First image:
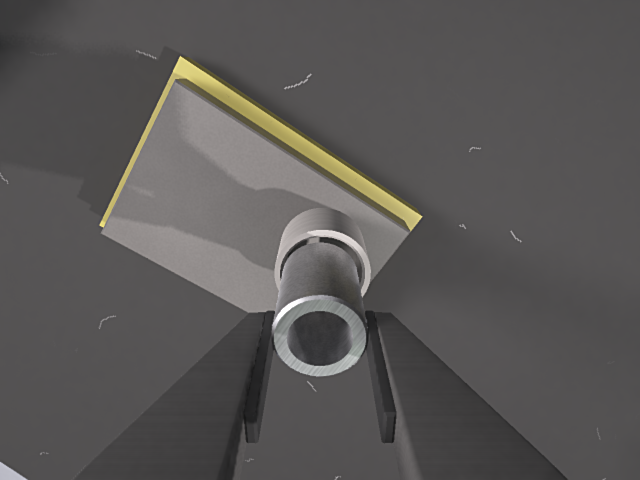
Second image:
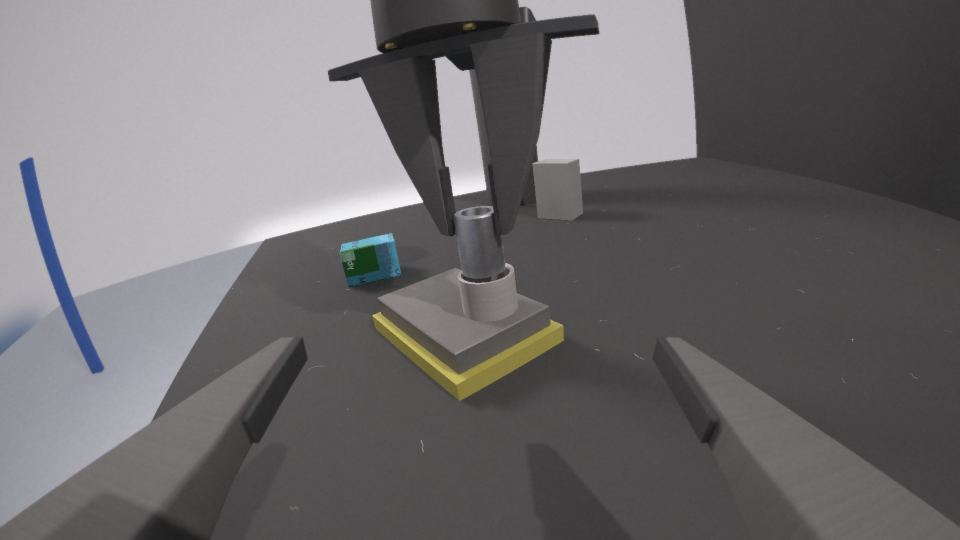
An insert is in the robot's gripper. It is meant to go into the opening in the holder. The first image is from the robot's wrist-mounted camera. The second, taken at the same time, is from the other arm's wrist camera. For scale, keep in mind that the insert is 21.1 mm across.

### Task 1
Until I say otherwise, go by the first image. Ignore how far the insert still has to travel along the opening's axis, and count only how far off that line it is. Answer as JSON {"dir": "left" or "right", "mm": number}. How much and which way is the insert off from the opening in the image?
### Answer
{"dir": "left", "mm": 0.7}

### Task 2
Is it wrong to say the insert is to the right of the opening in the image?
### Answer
Yes

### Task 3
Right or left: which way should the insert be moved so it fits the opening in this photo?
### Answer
right
